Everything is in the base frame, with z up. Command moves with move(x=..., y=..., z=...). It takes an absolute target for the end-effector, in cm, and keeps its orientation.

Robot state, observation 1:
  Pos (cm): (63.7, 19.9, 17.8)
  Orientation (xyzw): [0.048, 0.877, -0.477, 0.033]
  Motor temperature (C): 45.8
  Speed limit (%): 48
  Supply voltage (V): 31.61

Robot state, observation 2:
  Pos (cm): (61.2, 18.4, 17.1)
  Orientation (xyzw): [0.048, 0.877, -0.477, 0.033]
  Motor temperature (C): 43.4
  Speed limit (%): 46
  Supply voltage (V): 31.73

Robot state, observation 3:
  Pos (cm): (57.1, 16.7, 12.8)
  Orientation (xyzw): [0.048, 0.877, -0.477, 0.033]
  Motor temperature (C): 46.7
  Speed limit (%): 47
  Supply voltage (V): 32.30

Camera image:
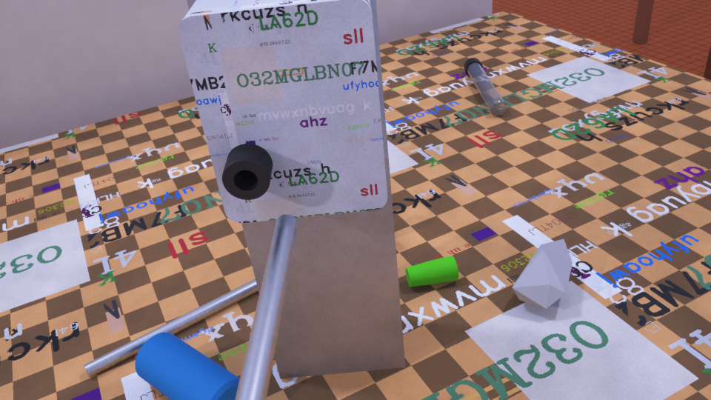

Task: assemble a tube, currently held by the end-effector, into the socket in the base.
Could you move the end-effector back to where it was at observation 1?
move(x=63.7, y=19.9, z=17.8)
